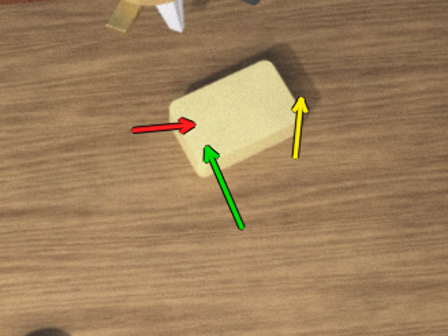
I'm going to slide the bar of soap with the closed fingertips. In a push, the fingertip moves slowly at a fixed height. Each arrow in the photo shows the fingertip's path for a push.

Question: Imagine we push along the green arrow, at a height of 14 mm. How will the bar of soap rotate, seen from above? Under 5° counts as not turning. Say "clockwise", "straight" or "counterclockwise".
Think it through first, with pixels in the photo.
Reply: The push goes from [241, 227] to [207, 148].
In the photo, it goes mostly up.
The center of mass is at [234, 118].
The push's line passes left of the center of mass.
Pushing up, left of the center of mass, turns it clockwise.
Answer: clockwise
